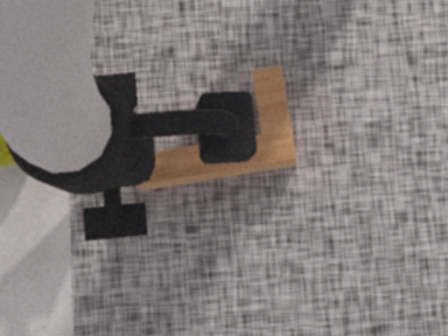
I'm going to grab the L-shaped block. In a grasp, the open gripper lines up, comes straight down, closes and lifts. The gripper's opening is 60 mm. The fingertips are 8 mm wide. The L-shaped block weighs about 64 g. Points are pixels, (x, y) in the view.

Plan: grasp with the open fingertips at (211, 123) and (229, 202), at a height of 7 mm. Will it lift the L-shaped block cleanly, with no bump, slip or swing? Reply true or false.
true
